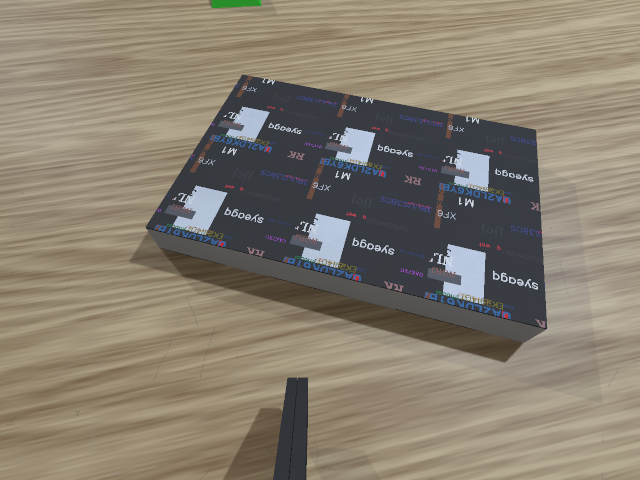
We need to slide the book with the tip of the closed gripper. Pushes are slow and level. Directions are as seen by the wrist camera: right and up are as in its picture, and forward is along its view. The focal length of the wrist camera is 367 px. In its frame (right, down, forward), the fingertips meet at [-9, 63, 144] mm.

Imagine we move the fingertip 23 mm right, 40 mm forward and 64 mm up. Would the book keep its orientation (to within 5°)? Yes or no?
Yes
